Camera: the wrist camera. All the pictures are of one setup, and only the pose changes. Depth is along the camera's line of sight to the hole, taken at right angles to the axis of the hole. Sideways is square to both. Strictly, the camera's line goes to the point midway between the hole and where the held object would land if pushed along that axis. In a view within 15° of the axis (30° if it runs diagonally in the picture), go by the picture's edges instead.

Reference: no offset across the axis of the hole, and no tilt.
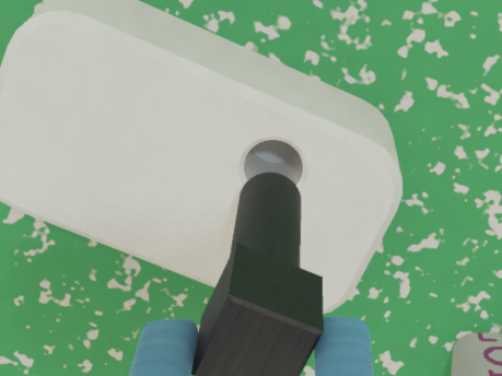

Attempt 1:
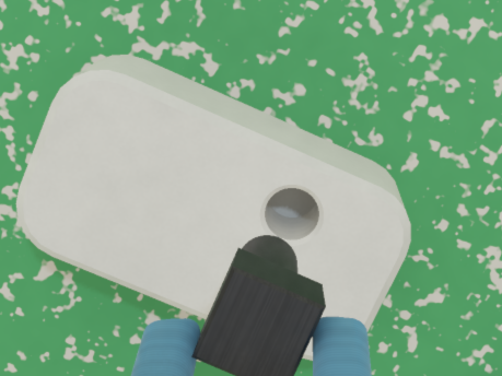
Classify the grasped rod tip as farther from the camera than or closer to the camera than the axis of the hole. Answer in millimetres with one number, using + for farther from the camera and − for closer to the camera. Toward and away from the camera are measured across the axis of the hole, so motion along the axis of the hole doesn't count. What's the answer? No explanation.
1.7
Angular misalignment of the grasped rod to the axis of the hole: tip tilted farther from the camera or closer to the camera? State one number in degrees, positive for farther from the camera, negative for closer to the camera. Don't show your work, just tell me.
9
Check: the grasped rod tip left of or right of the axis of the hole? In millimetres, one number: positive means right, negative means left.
-4.0
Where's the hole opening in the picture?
[291, 215]
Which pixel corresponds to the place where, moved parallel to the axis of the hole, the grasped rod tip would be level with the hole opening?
[271, 222]

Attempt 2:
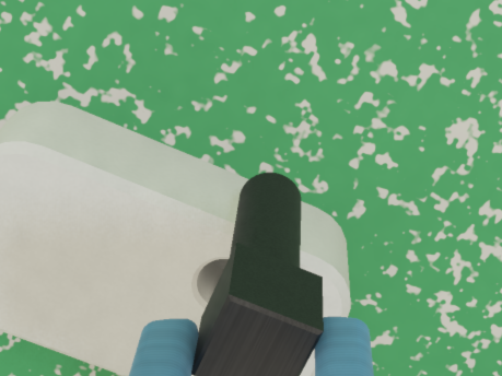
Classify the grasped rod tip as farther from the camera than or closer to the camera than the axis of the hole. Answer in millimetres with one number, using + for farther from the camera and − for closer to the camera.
-24.0
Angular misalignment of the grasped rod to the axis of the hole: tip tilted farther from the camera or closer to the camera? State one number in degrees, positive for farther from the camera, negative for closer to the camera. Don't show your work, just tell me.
0
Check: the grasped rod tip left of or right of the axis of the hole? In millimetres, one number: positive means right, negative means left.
6.1
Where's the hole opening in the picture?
[224, 286]
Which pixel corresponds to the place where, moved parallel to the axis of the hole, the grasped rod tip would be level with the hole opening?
[272, 175]

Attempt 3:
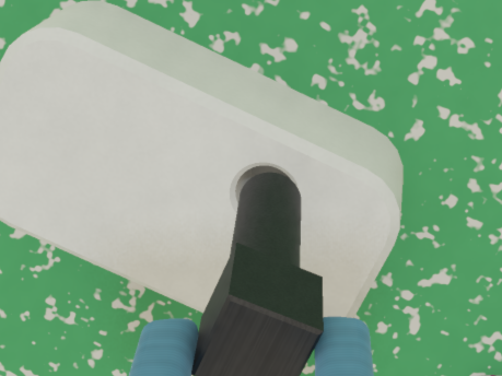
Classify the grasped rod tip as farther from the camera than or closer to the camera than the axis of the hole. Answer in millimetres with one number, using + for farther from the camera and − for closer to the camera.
-2.4
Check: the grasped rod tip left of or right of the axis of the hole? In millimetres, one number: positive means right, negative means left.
1.2
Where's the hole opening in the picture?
[264, 196]
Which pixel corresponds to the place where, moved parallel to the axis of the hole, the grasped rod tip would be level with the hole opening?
[275, 186]

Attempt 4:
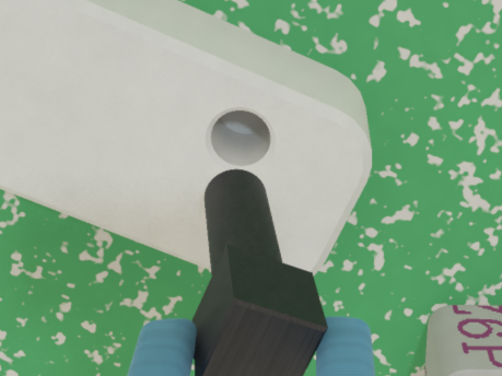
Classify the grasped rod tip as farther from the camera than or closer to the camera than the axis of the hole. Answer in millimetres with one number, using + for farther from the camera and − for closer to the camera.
4.3
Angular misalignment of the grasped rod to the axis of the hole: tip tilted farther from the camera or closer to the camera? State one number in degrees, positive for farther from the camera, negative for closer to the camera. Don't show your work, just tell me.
2
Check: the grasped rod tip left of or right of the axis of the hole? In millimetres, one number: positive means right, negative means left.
0.8
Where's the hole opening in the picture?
[240, 140]
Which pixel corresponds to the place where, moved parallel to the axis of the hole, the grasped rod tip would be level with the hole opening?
[241, 162]
